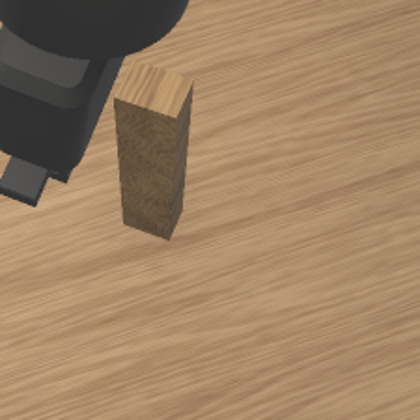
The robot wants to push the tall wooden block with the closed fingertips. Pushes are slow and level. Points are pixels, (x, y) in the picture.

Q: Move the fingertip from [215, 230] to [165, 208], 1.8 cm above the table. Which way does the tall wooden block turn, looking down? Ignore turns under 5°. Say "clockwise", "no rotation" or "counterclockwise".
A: no rotation
